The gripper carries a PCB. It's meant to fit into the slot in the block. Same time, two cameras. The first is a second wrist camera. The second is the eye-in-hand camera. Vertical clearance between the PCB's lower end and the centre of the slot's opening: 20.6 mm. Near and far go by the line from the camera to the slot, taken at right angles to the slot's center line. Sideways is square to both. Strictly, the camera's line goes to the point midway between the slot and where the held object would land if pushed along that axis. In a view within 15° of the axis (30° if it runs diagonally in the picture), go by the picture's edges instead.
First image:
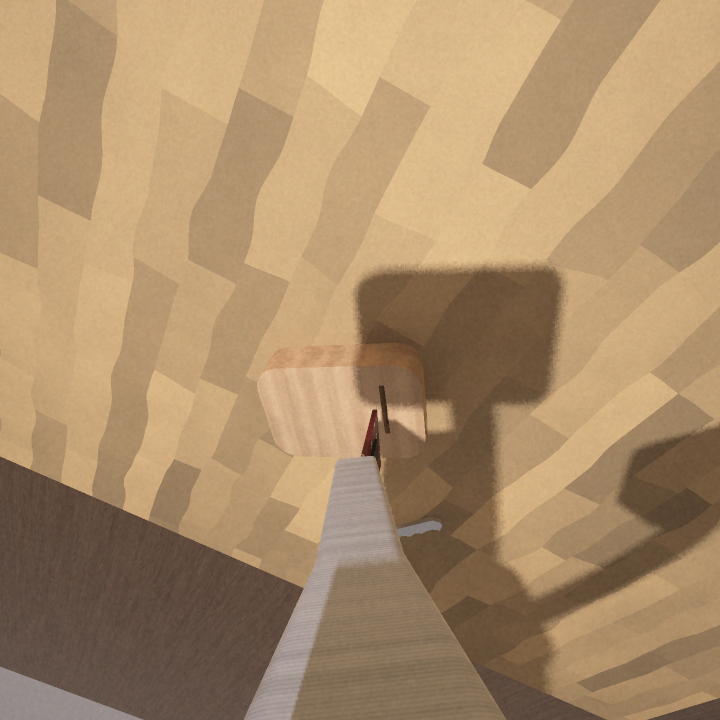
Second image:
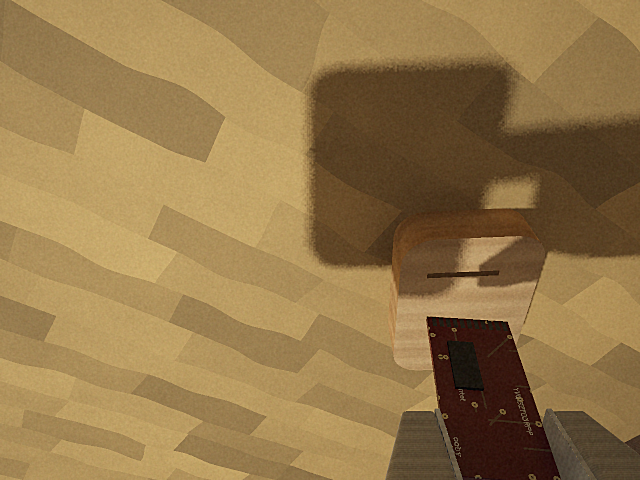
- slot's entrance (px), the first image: [384, 410]
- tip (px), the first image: [377, 437]
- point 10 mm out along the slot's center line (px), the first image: [381, 427]
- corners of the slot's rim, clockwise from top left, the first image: [378, 385], [384, 385], [390, 433], [385, 433]
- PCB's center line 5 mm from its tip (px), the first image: [375, 446]
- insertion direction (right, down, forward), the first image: [0.16, -0.54, 0.83]
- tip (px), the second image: [466, 320]
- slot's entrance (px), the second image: [463, 274]
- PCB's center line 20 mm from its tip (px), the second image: [479, 376]
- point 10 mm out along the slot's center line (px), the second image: [471, 295]
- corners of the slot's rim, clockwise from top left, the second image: [427, 273], [499, 270], [498, 275], [426, 278]
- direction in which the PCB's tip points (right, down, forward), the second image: [0.09, -0.59, 0.80]
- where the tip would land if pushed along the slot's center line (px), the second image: [449, 274]
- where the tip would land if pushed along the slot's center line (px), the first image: [383, 401]
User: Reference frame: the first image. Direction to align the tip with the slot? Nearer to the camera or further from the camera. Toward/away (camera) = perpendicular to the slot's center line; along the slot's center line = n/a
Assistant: further
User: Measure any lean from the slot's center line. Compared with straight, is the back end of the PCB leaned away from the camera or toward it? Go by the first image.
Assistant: Toward the camera
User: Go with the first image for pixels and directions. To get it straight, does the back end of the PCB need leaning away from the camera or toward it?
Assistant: Away from the camera
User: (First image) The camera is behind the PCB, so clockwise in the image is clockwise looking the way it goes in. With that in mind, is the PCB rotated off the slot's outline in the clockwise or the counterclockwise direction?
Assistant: It's rotated off in the clockwise direction.
